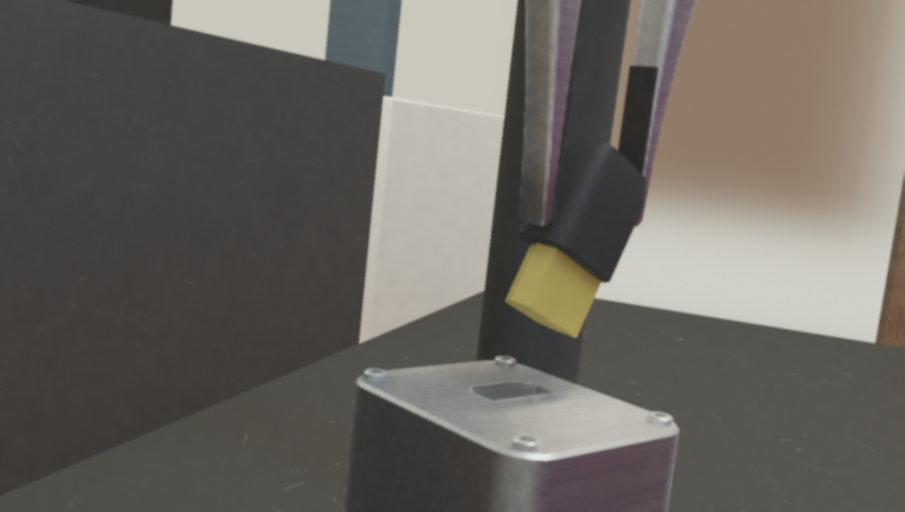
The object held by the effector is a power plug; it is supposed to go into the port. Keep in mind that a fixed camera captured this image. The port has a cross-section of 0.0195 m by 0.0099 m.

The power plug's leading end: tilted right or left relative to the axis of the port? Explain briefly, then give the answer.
Leading end at [537, 317]
30 mm back along its center line: [593, 195]
If it were straight, that would be at [554, 180]
The difference has a component of 41.5 px right
At about 4.62 px/mm, that's 41.5 / 4.62 = 9.0 mm
Its top leans asin(9.0 / 30) = 17° that way, so its leading end points left
Answer: Left
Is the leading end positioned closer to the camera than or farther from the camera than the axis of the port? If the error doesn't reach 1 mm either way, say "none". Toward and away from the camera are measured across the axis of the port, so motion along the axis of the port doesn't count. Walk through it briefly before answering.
Leading end at [537, 317], port at [509, 390]
Gap along the axis ≈ 17.9 mm
Pushed straight in, it lands at [527, 397]
Its miss has a component of 4.1 px closer to the camera
Scale that way ≈ 1.19 px/mm
Offset = 4.1 / 1.19 = 3.4 mm
Answer: Closer
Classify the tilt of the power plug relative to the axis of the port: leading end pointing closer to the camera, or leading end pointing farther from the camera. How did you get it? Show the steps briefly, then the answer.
If it were straight, the power plug would be seen about 79° from end-on
It's seen about 96° from end-on
Its top leans 96 - 79 = 17° farther from the camera, so its leading end points closer to the camera
Answer: Closer
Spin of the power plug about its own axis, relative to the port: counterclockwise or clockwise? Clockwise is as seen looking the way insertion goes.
Counterclockwise
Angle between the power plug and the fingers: 24 degrees
